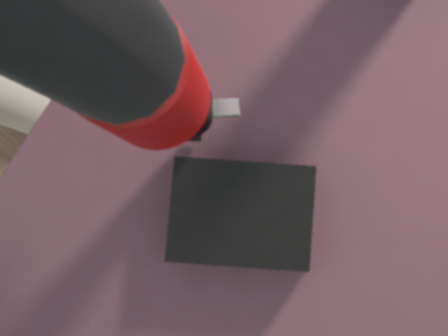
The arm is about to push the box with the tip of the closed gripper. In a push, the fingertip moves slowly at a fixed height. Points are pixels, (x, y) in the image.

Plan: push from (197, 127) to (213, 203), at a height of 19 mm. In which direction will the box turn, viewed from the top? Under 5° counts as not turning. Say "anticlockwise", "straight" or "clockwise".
anticlockwise
